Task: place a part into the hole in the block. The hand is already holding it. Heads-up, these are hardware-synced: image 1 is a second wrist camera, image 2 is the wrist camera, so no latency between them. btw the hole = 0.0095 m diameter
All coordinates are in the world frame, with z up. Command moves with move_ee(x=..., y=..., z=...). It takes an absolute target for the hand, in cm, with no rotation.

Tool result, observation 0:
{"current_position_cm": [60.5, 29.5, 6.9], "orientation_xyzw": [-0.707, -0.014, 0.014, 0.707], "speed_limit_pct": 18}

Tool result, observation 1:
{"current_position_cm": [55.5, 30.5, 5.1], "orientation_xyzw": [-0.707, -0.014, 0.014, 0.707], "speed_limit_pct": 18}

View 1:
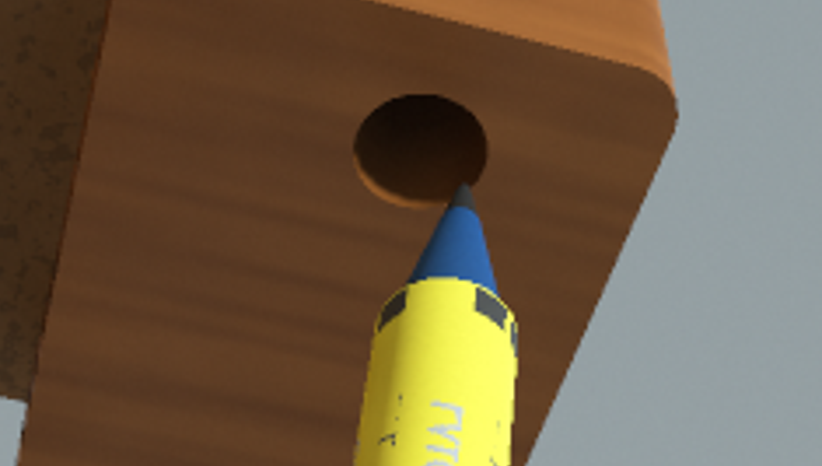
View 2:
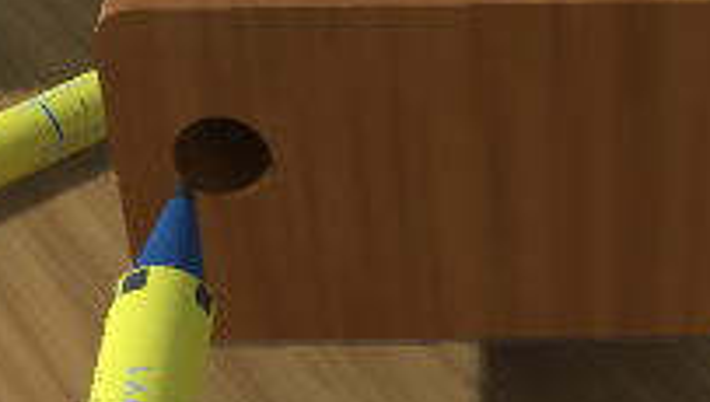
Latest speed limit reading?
18%

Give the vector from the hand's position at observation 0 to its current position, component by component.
[-5.0, 1.0, -1.8]

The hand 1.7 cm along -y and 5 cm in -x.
move_ee(x=50.5, y=28.8, z=5.1)
